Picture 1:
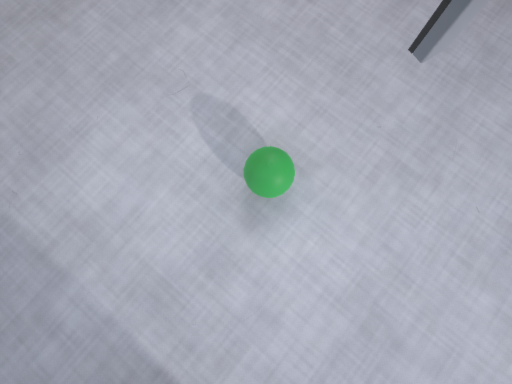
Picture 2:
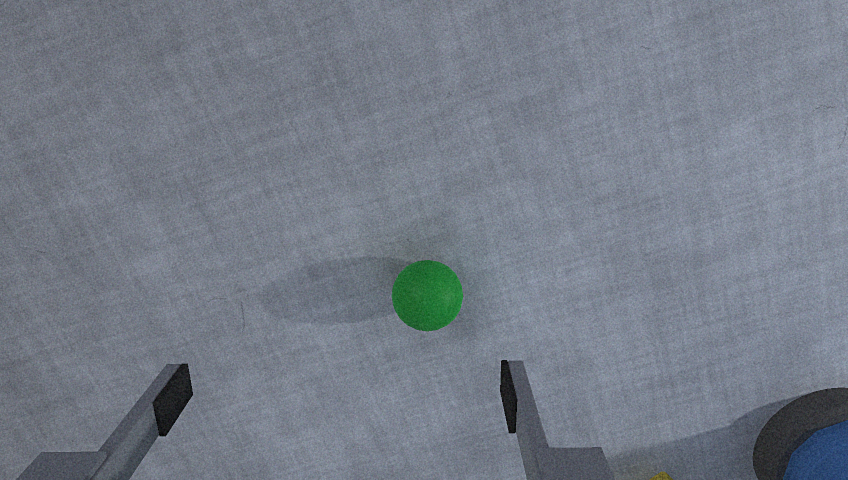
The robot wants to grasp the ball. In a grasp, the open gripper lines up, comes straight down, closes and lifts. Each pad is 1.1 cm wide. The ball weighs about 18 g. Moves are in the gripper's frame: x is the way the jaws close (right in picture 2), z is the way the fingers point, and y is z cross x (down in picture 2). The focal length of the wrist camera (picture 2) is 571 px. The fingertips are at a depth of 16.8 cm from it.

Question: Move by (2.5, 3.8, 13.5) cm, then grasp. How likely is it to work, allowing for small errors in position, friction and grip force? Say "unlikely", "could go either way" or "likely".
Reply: likely

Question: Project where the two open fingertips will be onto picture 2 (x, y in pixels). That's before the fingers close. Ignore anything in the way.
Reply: (344, 298) and (513, 297)

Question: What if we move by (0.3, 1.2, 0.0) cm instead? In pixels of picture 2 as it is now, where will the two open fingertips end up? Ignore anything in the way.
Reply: (205, 411) and (507, 409)

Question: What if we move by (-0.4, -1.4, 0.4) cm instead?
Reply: (176, 328) and (487, 325)

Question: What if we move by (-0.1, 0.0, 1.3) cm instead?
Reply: (204, 355) and (493, 353)

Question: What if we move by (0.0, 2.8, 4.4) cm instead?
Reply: (246, 377) and (483, 375)

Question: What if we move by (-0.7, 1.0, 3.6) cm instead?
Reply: (214, 347) and (468, 344)

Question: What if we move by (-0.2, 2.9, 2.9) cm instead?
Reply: (227, 402) and (481, 400)

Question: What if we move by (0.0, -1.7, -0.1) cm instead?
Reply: (181, 329) and (502, 326)
